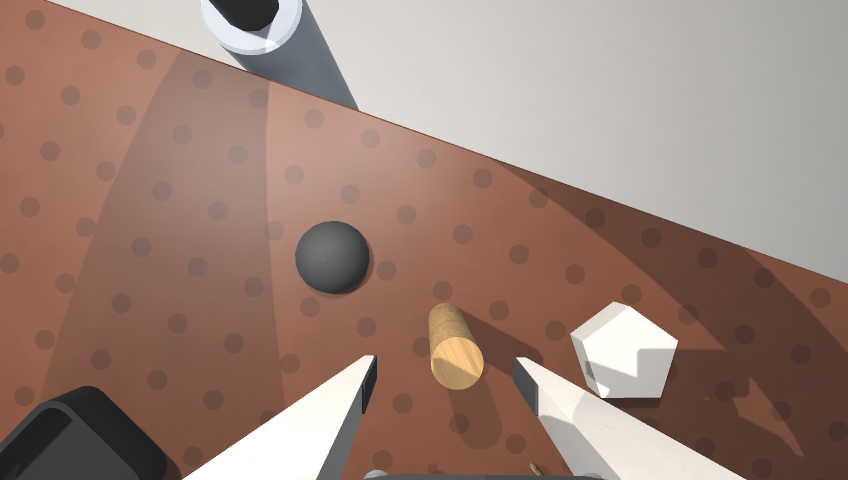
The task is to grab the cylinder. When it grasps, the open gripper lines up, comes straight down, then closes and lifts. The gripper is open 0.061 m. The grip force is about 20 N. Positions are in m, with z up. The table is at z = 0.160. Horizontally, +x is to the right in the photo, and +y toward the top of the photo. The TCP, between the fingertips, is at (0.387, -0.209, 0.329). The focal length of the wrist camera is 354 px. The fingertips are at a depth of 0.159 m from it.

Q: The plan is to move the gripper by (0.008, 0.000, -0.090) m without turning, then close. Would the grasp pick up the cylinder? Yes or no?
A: No

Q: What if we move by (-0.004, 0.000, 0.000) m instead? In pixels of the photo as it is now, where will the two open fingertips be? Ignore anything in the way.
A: (368, 366) and (504, 368)

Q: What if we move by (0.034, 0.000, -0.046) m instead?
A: (446, 339) and (551, 340)

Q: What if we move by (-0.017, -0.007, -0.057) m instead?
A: (362, 345) and (461, 346)

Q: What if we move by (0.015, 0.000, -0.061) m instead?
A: (414, 332) and (512, 333)

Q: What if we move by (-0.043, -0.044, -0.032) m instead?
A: (305, 427) and (418, 428)

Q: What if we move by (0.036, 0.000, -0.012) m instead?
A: (455, 358) and (581, 360)

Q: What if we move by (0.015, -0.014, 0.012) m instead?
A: (408, 411) and (555, 413)
